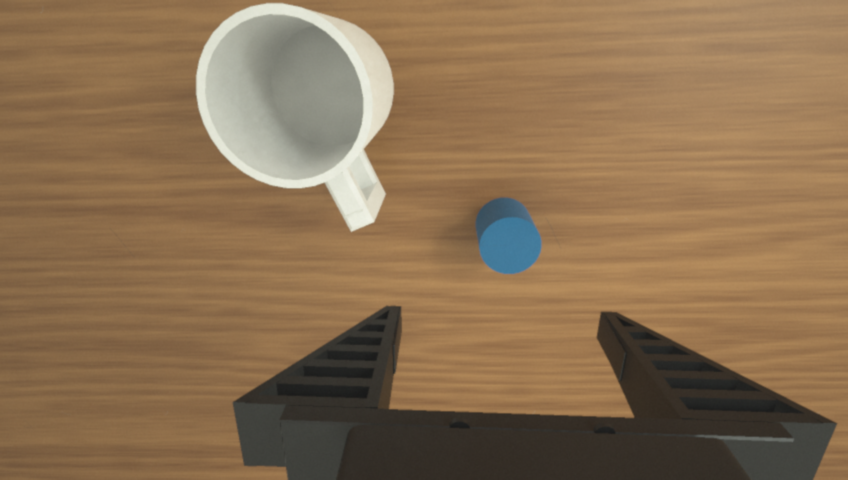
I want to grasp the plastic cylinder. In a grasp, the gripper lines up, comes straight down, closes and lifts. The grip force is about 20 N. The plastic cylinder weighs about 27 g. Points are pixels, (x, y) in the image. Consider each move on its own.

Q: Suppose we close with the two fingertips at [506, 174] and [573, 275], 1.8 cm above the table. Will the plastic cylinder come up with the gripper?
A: No.

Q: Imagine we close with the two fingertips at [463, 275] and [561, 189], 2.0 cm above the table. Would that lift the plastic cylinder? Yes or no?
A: Yes

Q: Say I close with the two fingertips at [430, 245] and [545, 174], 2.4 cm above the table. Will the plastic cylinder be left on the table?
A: Yes

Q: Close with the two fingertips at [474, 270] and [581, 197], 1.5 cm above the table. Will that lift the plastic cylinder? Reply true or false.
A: true

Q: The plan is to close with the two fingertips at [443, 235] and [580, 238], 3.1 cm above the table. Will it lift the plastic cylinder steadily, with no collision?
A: Yes.

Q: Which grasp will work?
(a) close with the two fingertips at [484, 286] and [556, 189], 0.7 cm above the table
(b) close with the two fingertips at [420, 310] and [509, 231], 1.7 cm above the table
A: (a)
